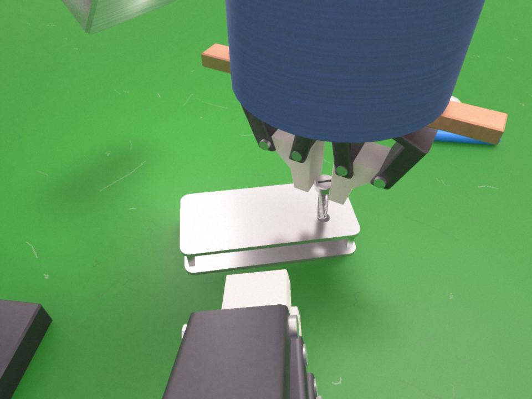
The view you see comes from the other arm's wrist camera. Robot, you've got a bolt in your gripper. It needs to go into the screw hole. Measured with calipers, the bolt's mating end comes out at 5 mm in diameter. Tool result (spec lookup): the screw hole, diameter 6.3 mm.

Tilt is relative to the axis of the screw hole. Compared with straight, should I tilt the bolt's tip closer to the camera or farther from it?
Closer to the camera.
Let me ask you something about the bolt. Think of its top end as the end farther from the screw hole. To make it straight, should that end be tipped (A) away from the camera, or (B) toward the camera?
A
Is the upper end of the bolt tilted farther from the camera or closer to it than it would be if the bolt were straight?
closer
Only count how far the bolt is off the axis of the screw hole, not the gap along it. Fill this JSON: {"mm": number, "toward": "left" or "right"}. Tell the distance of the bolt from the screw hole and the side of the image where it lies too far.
{"mm": 0.9, "toward": "left"}
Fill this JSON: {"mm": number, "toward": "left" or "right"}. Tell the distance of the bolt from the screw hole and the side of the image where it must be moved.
{"mm": 0.9, "toward": "right"}
